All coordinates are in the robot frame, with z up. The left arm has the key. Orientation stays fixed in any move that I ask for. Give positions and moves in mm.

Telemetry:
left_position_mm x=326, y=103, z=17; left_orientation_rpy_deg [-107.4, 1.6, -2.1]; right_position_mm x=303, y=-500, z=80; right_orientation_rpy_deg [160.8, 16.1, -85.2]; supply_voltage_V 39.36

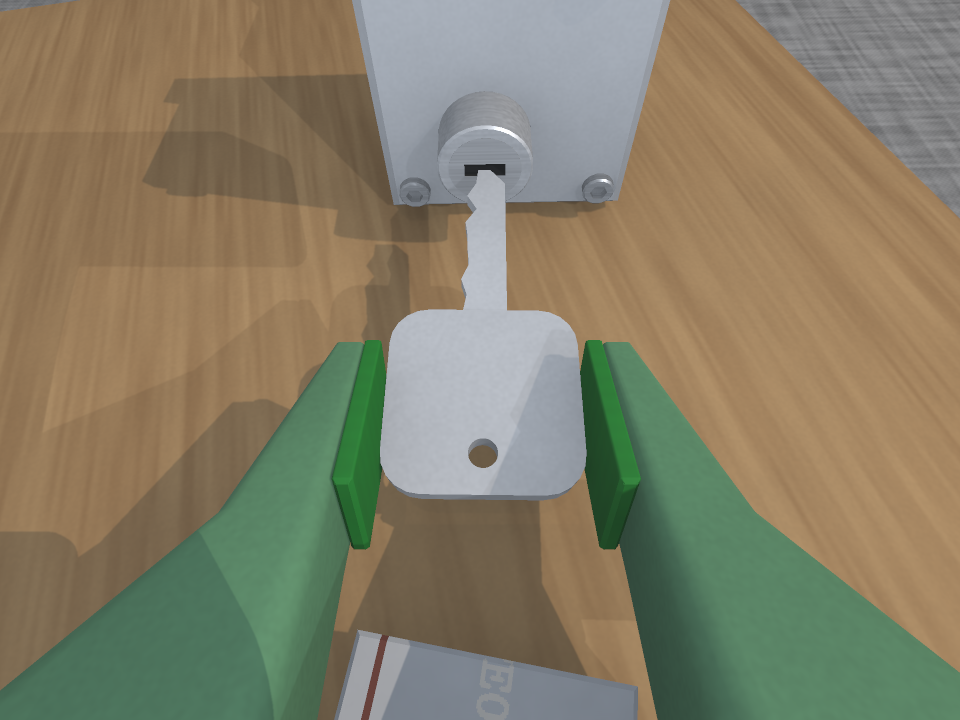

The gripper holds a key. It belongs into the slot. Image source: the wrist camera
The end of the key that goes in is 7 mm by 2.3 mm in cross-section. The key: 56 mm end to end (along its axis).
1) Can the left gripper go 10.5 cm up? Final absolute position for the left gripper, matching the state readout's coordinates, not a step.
x=326, y=103, z=122
